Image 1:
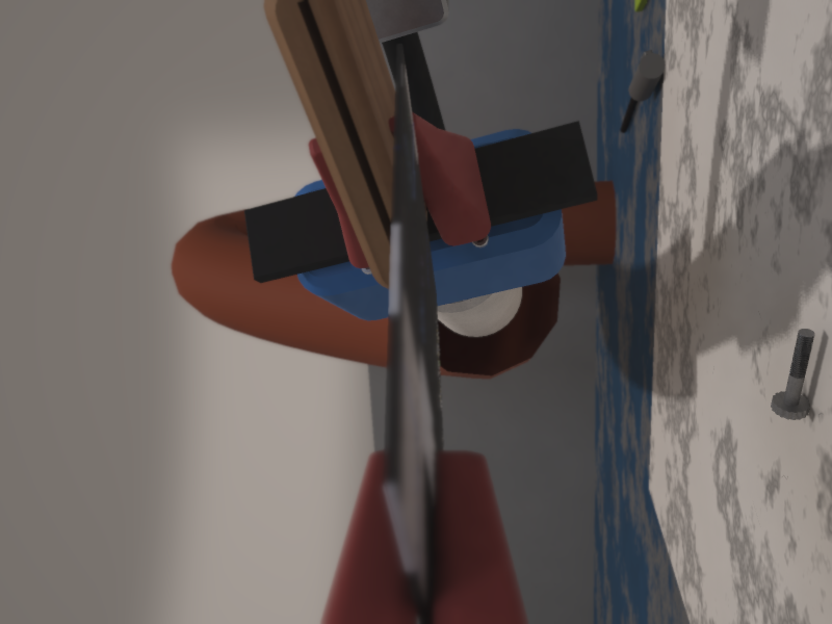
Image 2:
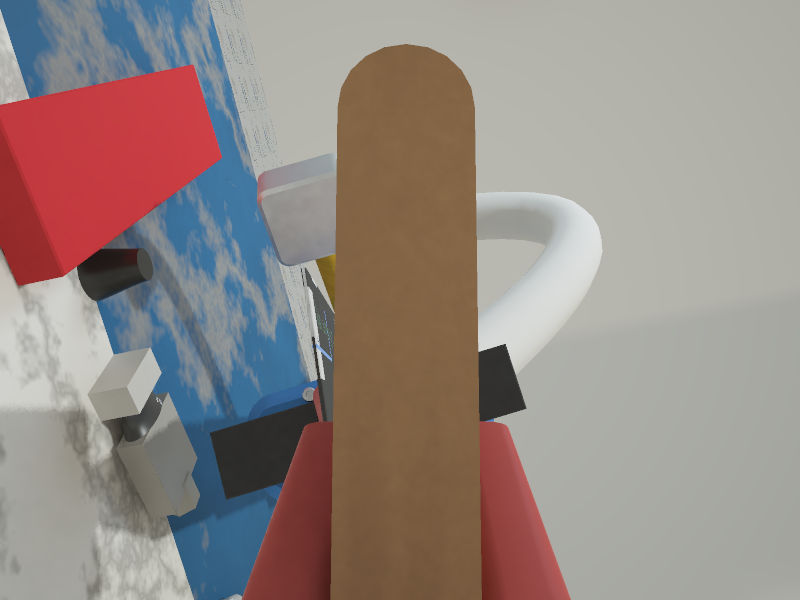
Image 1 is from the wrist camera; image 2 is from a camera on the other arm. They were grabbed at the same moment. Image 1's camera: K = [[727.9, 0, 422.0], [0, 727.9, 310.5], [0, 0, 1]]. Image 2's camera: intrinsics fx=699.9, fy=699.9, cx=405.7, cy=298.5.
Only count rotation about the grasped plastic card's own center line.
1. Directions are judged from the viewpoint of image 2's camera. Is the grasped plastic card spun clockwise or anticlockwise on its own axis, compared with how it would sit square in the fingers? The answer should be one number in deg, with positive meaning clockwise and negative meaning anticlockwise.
+7
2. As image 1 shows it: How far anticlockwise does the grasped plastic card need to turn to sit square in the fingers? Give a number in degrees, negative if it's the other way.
-7
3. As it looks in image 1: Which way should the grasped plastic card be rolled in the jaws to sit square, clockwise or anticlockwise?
Clockwise
